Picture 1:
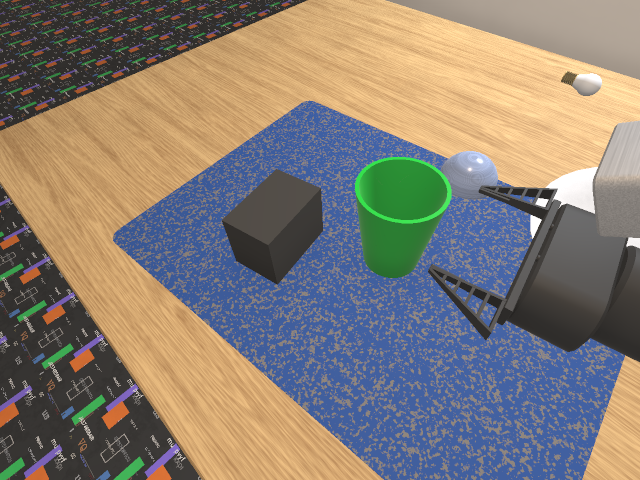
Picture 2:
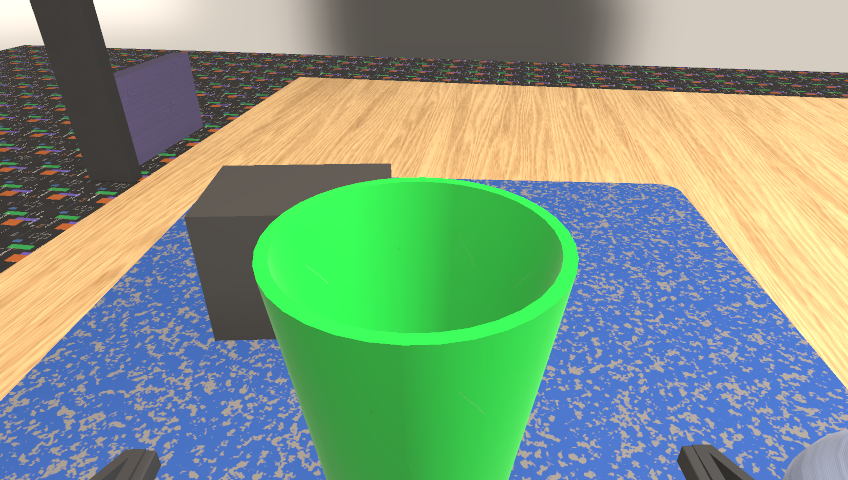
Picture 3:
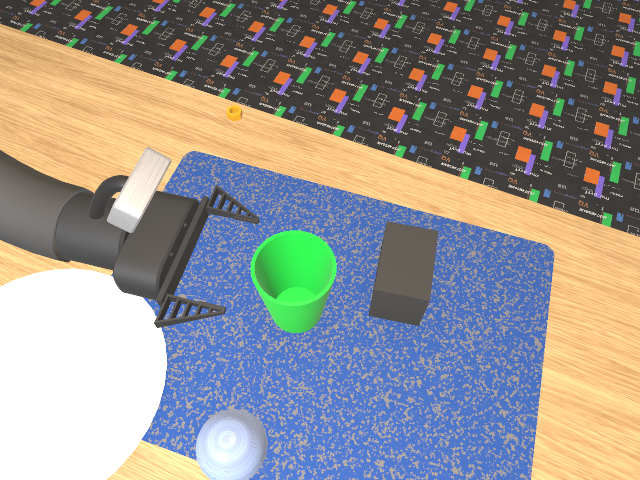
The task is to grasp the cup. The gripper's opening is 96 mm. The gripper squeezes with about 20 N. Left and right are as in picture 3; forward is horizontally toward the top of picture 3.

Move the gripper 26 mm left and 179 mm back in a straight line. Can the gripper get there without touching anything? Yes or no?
Yes
